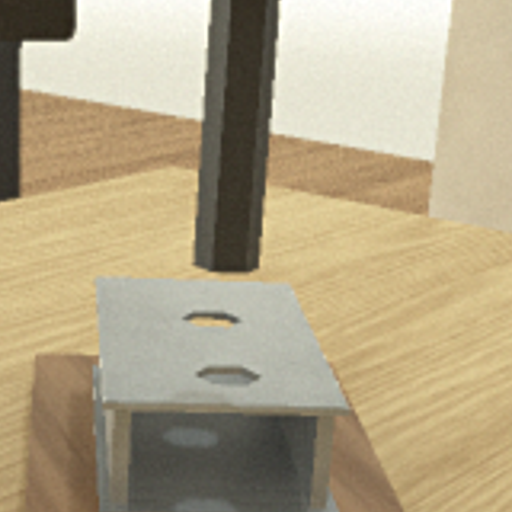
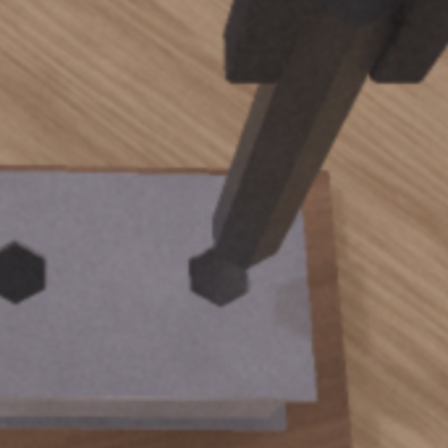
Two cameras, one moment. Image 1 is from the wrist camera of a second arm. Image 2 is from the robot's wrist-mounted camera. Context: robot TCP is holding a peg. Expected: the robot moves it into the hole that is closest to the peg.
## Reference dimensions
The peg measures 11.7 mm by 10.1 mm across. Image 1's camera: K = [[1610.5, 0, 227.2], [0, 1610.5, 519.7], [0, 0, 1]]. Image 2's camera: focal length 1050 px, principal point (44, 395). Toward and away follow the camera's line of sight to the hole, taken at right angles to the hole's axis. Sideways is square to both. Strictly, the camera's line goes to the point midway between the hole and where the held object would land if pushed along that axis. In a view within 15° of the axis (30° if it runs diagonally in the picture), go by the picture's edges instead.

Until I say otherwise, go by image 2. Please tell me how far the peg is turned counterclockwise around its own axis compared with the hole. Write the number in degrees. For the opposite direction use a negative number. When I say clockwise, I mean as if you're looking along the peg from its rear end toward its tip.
0
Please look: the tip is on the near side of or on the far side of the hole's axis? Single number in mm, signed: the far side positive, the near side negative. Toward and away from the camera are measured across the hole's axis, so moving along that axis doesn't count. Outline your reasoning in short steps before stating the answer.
Image 2: tip at (244, 236), hole at (219, 275)
Image 1: tip at (225, 267), hole at (228, 375)
Let g be the gap along the axis, d the offset away from image 2's camera, and s the offset to the right in image 2
s ≈ 0.7 mm
In image 2 it looks 7.2 mm out along the axis: 0.43 g + 0.9 d = 7.2
In image 1 it looks 18.8 mm out along the axis: 0.95 g - 0.11 d - 0.29 s = 18.8
Solving: g = 19.8 mm, d = -1.5 mm
So: -1.5
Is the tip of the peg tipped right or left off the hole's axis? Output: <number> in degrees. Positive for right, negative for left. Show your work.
Tip at (244, 236)
50 mm back along its center line: (326, 43)
If it were straight, that would be at (344, 49)
The difference has a component of 18.5 px left
At about 8.9 px/mm, that's 18.5 / 8.9 = 2.1 mm
Its rear end leans asin(2.1 / 50) = 2° that way, so its tip points right
So: 2
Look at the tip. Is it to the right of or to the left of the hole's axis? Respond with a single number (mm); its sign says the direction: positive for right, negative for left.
0.7
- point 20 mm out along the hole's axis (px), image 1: (235, 266)
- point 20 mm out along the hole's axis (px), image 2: (244, 226)
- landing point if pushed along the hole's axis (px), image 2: (219, 283)
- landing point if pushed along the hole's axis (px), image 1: (219, 375)
